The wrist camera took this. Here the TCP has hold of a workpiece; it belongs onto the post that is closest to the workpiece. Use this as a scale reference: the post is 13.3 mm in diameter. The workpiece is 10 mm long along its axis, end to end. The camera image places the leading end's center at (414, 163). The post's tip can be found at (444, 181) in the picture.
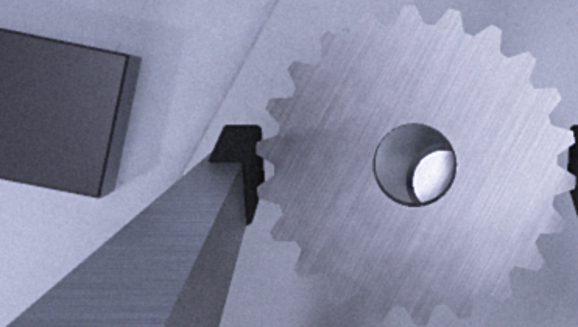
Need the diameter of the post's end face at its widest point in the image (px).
62
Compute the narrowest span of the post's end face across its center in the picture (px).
61
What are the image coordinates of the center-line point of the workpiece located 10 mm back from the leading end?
(414, 165)
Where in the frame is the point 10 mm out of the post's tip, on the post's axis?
(446, 183)
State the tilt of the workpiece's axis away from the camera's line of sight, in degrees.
2
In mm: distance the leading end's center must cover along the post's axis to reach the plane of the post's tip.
Unclear from nearly end-on: probably 0 to 17 mm. A side view would help.
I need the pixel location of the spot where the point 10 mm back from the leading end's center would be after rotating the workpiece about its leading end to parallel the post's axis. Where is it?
(414, 163)
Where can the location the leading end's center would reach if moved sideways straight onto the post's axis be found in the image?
(444, 181)
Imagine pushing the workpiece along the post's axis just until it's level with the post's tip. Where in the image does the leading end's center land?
(414, 163)
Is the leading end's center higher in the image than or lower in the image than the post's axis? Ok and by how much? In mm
3.2 mm higher
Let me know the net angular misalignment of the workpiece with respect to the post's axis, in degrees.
1
